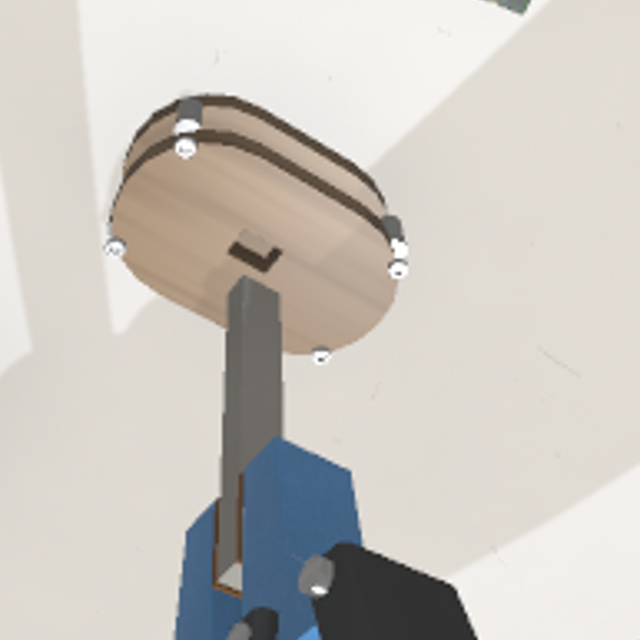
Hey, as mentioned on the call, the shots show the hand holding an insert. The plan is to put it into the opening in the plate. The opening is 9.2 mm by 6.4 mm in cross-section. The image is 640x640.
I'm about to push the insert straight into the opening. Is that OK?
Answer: Yes. It's lined up and straight, so push it straight in.
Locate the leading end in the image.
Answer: [254, 293]
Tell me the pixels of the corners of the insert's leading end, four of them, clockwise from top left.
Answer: [243, 273], [280, 293], [264, 312], [227, 293]
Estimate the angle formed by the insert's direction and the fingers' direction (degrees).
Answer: 0°
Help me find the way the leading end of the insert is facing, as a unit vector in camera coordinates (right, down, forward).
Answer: [0.00, -0.59, 0.81]
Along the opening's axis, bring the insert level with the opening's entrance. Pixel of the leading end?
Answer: [254, 250]
